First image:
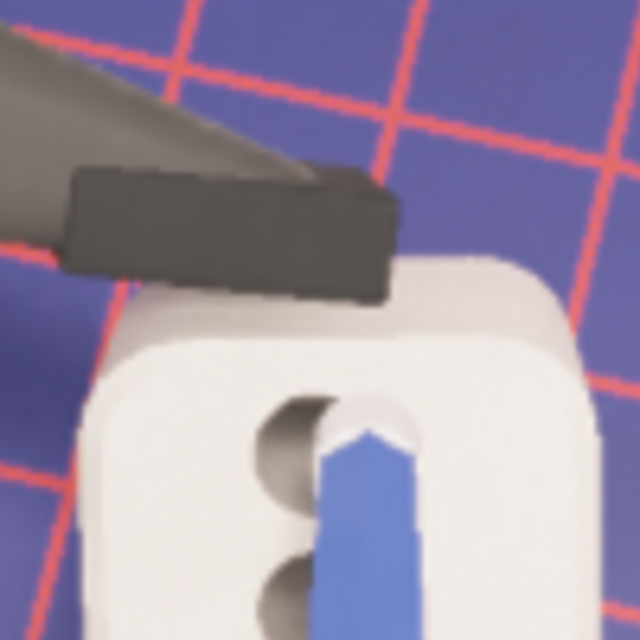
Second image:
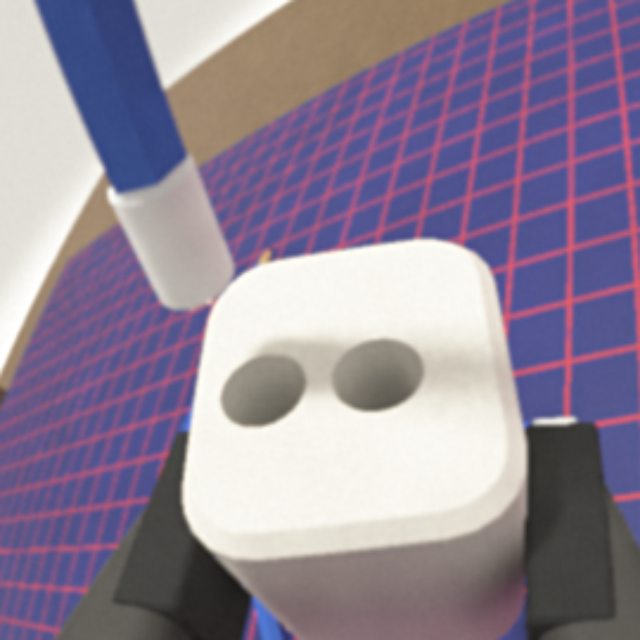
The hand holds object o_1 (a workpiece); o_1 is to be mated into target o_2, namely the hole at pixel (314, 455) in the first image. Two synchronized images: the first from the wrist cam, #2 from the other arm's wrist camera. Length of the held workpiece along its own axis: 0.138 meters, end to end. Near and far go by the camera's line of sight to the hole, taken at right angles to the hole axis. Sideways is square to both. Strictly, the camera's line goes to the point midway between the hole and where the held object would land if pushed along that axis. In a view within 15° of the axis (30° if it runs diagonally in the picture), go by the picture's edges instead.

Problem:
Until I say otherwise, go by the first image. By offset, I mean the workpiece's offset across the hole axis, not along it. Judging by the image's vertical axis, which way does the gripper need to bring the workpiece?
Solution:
Down

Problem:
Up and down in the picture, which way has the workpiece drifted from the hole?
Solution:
Up

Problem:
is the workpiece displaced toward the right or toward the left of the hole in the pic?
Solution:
toward the right
